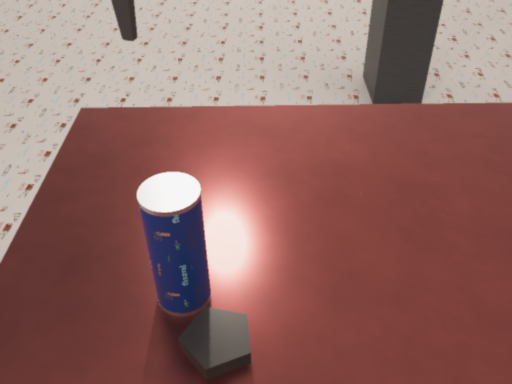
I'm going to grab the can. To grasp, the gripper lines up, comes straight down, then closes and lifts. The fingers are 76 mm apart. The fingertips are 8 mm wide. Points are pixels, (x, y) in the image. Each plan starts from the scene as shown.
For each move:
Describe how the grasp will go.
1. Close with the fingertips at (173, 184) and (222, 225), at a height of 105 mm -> It slips out as the fingers close.
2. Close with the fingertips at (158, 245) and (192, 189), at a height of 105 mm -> It's held firmly, and lifts cleanly.
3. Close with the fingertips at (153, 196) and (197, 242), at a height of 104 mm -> It's held firmly, and lifts cleanly.
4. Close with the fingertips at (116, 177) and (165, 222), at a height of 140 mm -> The fingers miss it, and close on air.
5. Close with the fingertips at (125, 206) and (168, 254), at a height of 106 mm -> It slips out as the fingers close.
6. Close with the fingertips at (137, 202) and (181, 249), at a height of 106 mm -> It's held firmly, and lifts cleanly.
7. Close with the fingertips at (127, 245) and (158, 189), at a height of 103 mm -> It slips out as the fingers close.
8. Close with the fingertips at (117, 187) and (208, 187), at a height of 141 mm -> The fingers miss it, and close on air.
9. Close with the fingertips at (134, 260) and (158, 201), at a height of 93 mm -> It slips out as the fingers close.
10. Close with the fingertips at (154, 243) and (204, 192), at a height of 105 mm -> It's held firmly, and lifts cleanly.
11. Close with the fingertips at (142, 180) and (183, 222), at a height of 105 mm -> A finger hits the can on the way in.
